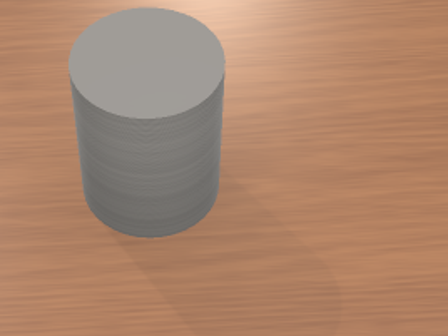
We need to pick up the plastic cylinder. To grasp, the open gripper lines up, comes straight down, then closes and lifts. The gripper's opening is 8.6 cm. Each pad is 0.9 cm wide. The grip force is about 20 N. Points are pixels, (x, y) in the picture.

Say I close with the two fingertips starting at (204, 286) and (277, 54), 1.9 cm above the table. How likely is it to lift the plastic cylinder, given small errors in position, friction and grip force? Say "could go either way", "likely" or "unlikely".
unlikely
